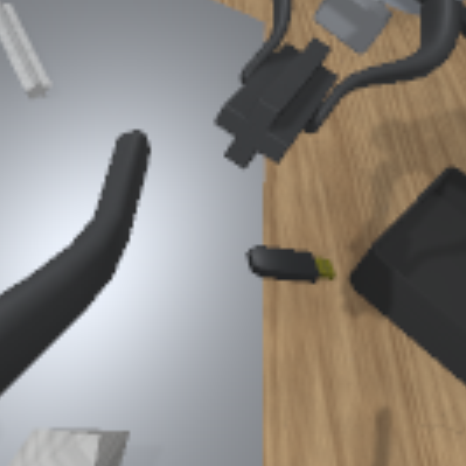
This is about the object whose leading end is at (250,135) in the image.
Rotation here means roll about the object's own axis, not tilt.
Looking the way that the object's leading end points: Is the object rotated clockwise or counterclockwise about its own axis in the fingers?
clockwise

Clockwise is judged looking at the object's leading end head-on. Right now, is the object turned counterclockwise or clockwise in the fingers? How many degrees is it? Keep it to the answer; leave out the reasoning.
counterclockwise, 5.3 degrees

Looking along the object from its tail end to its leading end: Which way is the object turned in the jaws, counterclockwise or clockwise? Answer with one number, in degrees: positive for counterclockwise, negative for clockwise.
-5.3
